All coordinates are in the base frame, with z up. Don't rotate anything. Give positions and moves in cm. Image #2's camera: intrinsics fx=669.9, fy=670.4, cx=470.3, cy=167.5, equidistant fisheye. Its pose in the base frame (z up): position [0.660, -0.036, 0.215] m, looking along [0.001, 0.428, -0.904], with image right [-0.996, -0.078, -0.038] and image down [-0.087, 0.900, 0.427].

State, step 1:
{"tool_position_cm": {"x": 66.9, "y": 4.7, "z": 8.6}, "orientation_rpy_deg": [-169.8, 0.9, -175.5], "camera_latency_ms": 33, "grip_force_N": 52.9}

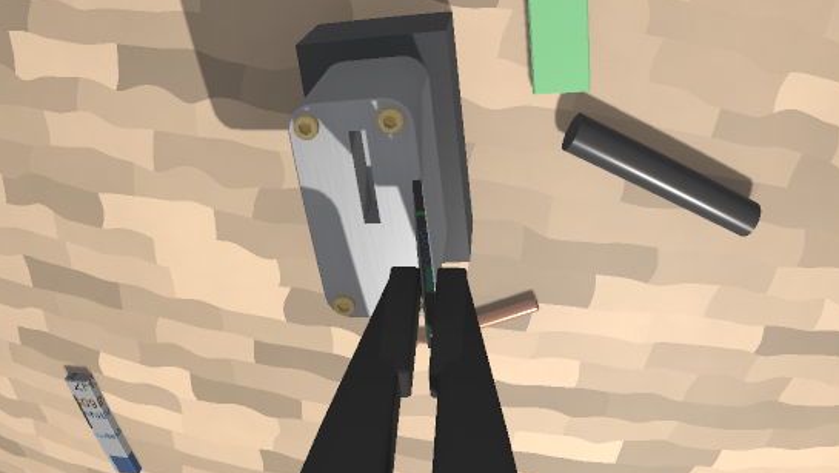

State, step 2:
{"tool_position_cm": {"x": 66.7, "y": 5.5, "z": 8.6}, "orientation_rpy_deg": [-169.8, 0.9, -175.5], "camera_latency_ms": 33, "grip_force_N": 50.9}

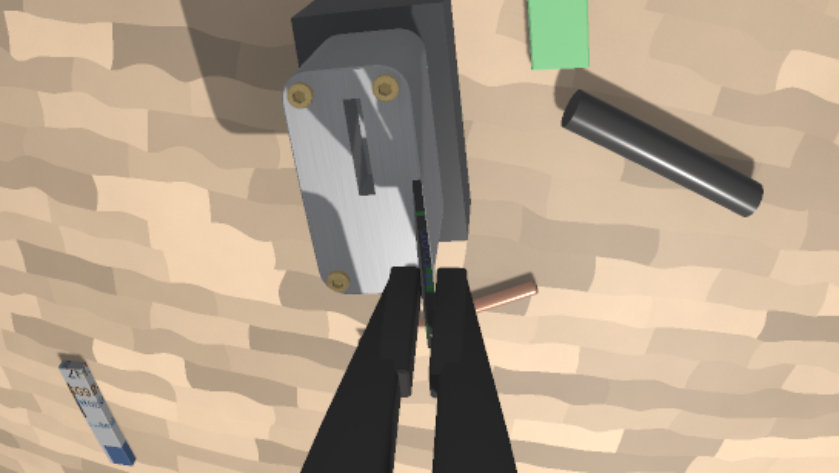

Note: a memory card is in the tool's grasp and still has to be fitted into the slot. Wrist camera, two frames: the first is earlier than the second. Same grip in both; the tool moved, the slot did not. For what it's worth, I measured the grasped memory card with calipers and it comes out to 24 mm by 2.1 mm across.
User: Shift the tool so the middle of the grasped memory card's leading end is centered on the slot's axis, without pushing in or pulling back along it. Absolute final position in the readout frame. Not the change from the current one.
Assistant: {"x": 68.3, "y": 4.1, "z": 8.6}
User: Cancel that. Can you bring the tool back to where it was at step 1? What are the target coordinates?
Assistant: {"x": 66.9, "y": 4.7, "z": 8.6}
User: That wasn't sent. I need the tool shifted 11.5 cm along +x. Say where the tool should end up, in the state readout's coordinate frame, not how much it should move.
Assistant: {"x": 78.2, "y": 5.5, "z": 8.6}
